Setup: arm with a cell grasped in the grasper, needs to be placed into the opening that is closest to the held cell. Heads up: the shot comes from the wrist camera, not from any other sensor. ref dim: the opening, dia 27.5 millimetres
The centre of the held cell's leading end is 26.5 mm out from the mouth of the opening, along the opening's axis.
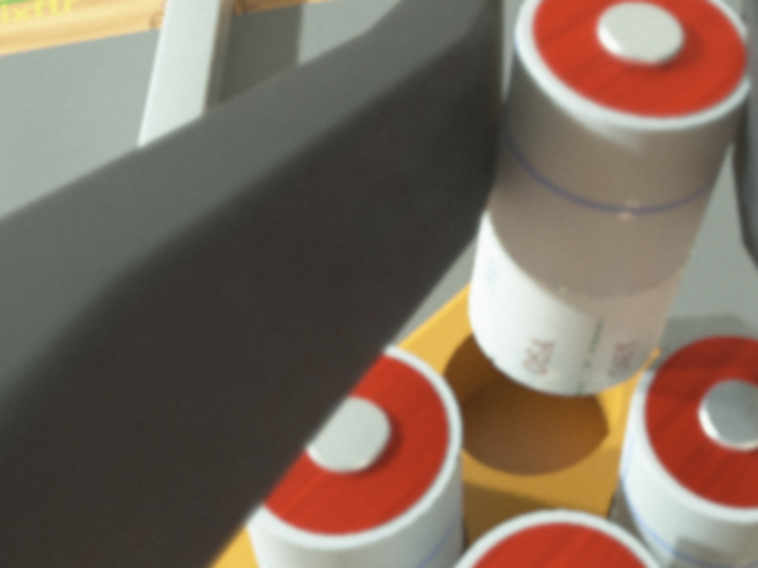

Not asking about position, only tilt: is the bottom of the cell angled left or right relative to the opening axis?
left
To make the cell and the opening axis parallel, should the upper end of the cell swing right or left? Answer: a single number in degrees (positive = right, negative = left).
-6
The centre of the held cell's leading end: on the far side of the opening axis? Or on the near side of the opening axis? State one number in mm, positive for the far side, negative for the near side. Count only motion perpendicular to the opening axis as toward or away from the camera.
-3
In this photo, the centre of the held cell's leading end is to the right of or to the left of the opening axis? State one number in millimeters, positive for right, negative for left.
+4
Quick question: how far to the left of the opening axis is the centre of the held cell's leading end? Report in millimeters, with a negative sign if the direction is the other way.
-4
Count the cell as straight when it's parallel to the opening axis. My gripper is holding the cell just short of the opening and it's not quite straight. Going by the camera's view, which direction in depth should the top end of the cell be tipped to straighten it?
Toward the camera
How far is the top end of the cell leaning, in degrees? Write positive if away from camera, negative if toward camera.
+2°
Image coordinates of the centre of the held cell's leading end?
(567, 310)
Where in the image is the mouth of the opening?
(531, 390)
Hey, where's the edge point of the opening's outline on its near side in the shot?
(523, 476)
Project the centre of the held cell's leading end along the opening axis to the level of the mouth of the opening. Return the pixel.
(557, 410)
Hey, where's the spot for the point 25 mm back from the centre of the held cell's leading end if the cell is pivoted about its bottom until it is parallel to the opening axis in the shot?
(578, 192)
